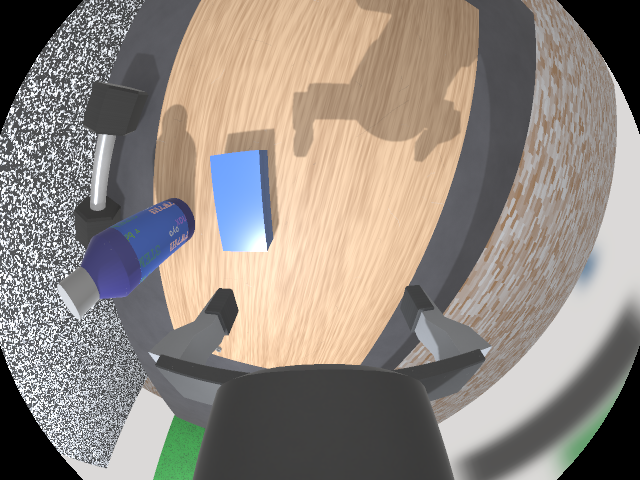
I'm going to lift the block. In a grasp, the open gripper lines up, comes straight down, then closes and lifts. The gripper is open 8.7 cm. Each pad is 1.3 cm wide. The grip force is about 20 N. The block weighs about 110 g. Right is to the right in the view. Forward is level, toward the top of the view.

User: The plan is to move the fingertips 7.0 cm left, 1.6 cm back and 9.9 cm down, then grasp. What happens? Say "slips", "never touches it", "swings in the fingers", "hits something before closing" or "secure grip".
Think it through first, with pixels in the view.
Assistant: Open fingertips: (209, 246) and (290, 246)
Their height above the table: 1.7 cm
Way in: clear.
The fingers overlap it by 1.2 cm from their tips.
Width at the pads: 4.4 cm
Once gripped, the pads press on it head-on.
Weight: about 110 g
Center of mass: (243, 200), 4.3 cm horizontally from the middle of where it's gripped
The pads can hold that.
Answer: secure grip

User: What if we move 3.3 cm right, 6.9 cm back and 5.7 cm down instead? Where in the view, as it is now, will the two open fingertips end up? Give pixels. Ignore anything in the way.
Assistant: (306, 319) and (398, 314)

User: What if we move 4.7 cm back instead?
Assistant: (253, 353) and (385, 351)
